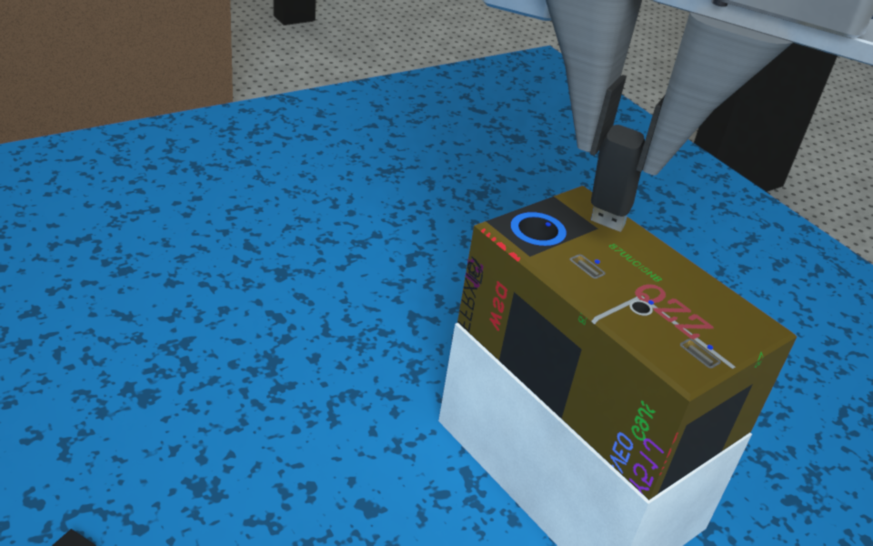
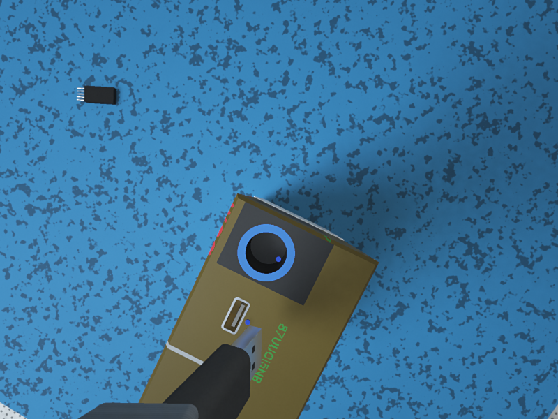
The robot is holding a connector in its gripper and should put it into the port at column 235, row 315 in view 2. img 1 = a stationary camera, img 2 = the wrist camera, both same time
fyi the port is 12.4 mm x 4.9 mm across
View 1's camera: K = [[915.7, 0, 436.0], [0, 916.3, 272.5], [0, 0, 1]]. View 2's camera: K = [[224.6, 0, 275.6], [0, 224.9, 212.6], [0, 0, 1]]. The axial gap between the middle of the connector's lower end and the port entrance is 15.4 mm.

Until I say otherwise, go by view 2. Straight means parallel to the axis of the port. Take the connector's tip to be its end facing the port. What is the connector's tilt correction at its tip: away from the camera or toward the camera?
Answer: The tip needs 7° away from the camera.
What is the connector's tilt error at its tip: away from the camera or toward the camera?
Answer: The tip is off by 7° toward the camera.
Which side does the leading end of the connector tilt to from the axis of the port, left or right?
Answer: right
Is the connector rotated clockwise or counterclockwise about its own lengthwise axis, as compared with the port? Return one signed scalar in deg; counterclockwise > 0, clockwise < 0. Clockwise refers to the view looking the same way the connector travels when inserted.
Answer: 24
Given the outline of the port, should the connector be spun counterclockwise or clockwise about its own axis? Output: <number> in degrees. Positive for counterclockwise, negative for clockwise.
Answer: -24
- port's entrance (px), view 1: [587, 266]
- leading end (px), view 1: [608, 222]
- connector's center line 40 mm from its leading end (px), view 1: [622, 151]
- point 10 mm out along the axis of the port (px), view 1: [593, 245]
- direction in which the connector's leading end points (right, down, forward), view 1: [0.04, 0.55, 0.84]
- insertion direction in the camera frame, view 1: [-0.11, 0.78, 0.62]
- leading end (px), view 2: [255, 344]
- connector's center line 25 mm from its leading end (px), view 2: [201, 412]
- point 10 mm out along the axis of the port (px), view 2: [229, 330]
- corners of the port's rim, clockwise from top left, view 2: [236, 298], [248, 304], [234, 332], [223, 326]
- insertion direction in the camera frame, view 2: [0.03, -0.04, 1.00]
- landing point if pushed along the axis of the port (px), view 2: [260, 319]
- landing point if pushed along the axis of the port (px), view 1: [598, 254]
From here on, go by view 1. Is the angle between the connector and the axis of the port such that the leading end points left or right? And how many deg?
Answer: right, 3°
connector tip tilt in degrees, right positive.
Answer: 3
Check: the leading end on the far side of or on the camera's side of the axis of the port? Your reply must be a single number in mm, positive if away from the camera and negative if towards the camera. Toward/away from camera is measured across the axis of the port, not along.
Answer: 9.3
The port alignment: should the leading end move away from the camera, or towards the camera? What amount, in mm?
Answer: towards, 9.3 mm
